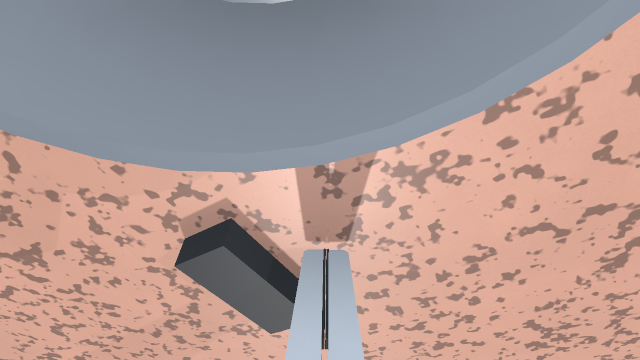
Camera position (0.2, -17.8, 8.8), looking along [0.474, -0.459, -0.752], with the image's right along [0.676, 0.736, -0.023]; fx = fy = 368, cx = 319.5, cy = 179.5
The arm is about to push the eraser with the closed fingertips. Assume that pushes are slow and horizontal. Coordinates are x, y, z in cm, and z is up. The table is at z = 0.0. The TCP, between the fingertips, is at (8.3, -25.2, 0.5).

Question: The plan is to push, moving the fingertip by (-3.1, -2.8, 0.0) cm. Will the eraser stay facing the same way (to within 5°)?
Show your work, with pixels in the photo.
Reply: The push goes from (326, 254) to (210, 246).
In the photo, it goes mostly left.
The center of mass is at (253, 282).
The push's line passes above the center of mass.
Pushing left, above the center of mass, turns it counterclockwise.
Answer: No.
